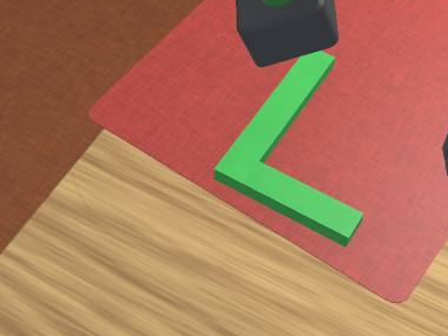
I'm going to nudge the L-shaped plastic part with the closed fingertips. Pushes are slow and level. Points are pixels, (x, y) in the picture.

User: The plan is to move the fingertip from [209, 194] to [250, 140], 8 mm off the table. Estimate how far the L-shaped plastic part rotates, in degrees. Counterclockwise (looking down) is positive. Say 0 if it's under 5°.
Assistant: -22
